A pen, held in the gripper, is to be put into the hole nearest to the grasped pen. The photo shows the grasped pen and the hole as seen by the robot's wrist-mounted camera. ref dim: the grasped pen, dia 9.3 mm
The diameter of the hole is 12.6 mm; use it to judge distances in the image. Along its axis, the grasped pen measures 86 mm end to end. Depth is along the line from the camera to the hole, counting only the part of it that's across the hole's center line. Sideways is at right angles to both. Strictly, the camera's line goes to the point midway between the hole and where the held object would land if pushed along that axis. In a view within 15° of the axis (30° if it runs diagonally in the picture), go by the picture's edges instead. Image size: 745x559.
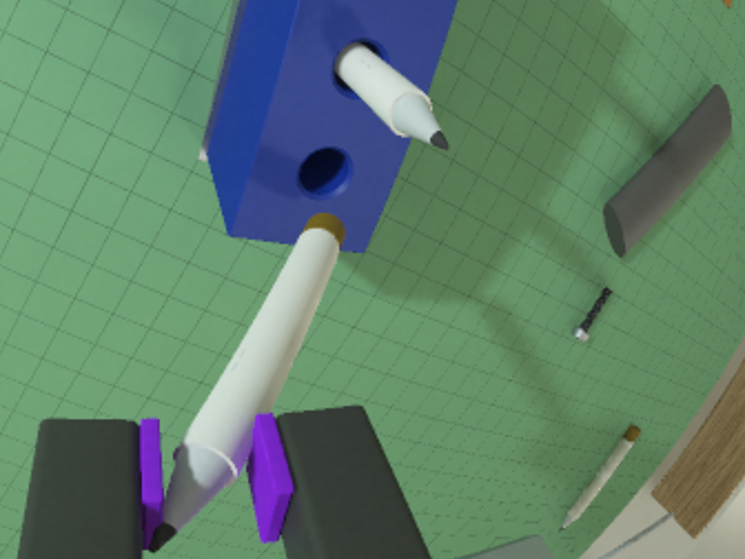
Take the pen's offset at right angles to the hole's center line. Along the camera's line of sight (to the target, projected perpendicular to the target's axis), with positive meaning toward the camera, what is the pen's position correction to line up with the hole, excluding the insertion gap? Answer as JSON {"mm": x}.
{"mm": 4.1}

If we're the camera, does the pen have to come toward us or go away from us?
toward us

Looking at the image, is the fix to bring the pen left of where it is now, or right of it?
The fix is to bring it right.

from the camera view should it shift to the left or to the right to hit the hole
to the right

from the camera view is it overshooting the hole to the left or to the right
to the left

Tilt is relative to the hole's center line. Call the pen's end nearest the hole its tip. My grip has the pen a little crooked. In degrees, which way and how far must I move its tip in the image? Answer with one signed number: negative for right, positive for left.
22°

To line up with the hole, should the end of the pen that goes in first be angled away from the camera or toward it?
toward

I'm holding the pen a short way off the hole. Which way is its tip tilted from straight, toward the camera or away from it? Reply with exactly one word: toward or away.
away
